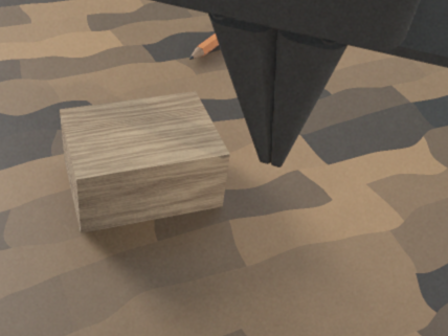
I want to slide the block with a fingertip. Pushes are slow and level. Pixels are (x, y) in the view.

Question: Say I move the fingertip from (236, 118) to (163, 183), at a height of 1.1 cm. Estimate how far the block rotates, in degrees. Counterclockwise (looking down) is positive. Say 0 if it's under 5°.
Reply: -35
